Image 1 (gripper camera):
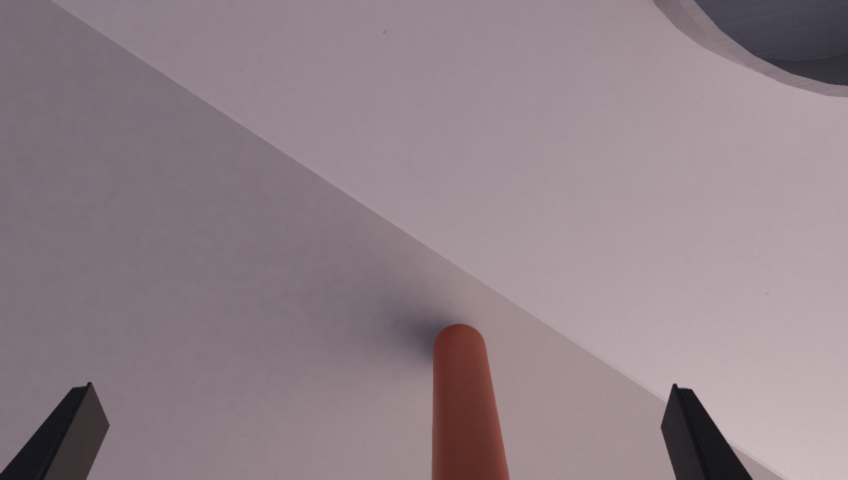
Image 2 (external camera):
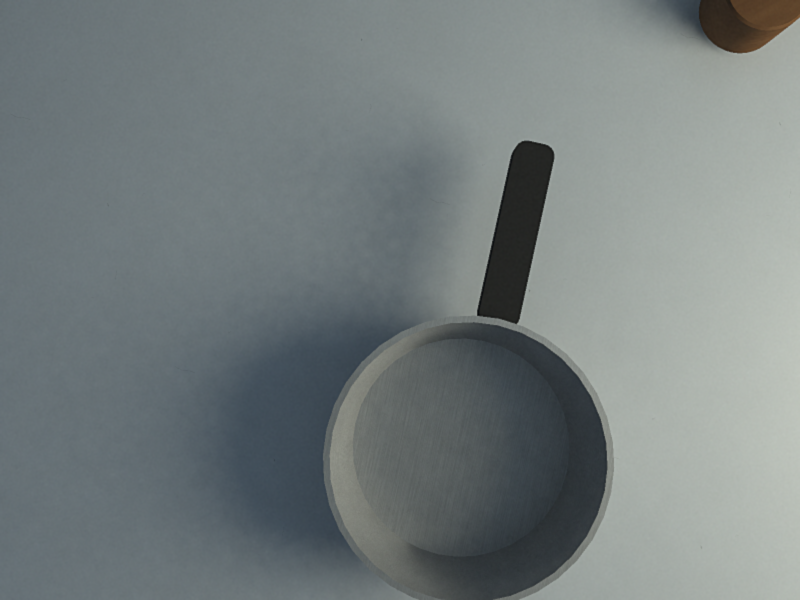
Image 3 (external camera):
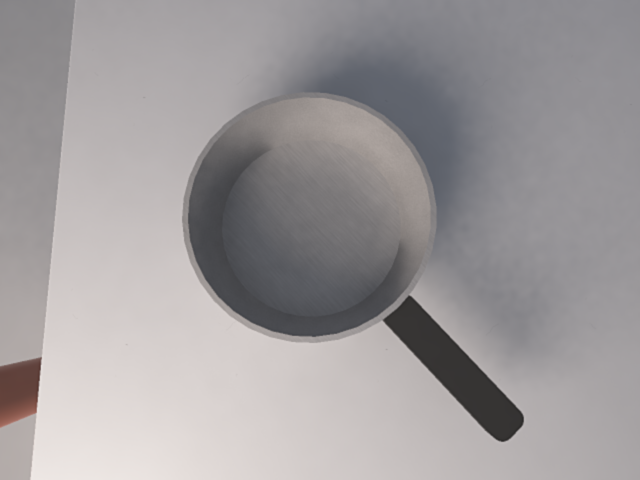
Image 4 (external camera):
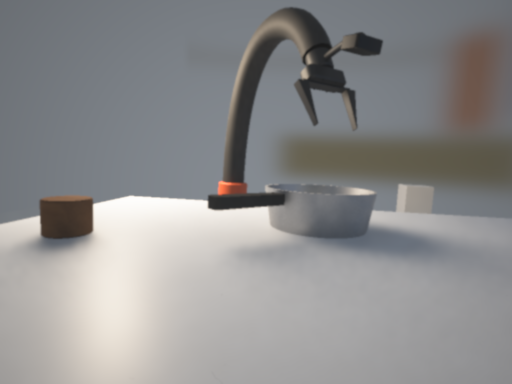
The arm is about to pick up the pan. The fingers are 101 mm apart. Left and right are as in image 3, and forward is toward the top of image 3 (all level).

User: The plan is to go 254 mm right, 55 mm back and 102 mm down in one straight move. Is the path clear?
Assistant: Yes.
